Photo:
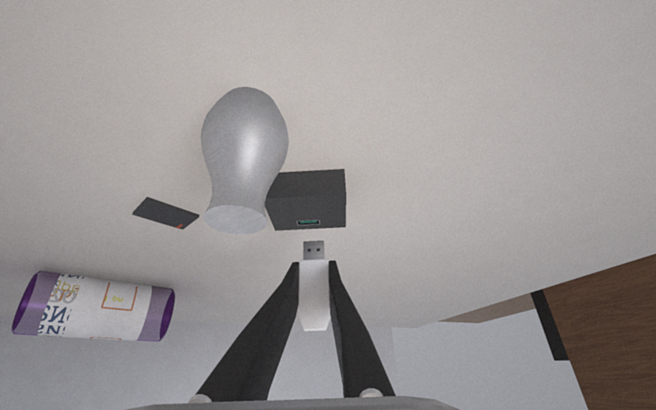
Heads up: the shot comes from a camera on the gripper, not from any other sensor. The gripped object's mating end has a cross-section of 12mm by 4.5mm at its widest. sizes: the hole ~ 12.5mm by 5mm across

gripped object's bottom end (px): (314, 242)
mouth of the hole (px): (308, 222)
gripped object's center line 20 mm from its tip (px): (314, 276)
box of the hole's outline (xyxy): [297, 220, 319, 225]
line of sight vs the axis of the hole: 62.1°
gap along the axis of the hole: 10 mm
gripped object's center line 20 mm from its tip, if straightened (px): (314, 276)
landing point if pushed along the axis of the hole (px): (313, 226)
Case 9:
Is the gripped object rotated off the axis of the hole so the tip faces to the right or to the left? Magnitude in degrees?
0.0°
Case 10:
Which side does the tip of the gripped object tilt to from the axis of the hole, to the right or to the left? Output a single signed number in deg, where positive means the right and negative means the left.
0.0
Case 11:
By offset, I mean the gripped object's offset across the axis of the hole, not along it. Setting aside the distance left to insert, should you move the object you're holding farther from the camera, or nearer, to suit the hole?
Nearer
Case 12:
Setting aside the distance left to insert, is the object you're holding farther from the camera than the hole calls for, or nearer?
Farther
